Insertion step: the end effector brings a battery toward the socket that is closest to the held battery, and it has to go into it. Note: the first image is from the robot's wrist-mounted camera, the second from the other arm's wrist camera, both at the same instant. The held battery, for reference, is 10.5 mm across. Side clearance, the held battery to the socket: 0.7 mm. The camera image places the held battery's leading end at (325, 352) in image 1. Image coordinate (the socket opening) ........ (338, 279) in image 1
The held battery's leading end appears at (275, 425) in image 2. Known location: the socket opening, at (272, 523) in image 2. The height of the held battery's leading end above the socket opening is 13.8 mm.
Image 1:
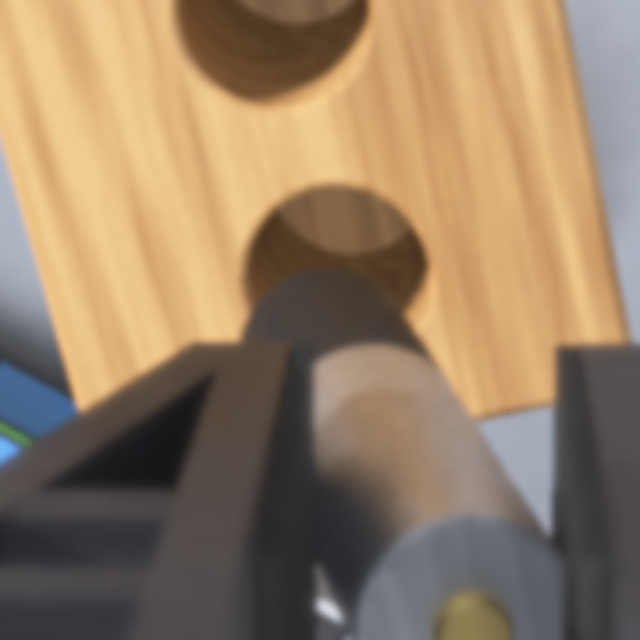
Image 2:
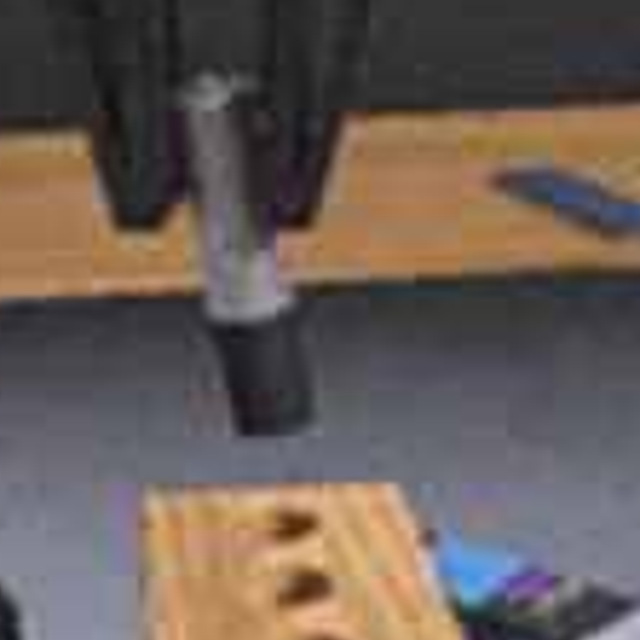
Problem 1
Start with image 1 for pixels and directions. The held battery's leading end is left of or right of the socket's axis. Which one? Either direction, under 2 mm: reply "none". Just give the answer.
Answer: none

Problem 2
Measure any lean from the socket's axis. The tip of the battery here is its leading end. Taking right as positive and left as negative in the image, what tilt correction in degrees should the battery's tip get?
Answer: 10°

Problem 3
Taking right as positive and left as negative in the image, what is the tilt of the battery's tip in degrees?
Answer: -10°

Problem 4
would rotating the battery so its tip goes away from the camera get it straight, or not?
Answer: no

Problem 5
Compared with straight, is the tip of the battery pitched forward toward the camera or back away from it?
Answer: The tip is pitched back away from the camera.

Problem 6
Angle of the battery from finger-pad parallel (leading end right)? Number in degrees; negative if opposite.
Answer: -11

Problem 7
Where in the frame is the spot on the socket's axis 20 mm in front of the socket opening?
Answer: (326, 372)

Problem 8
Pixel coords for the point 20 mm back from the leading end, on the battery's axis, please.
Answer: (381, 459)

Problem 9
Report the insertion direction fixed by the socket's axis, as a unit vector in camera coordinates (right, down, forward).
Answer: [-0.03, -0.42, 0.91]

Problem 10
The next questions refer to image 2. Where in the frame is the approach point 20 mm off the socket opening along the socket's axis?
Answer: (272, 383)

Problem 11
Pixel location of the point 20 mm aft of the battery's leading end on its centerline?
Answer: (246, 280)

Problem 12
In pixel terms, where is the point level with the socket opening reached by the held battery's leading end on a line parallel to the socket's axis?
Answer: (275, 521)

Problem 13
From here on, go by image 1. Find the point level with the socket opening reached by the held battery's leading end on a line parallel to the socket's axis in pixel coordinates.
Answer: (332, 290)
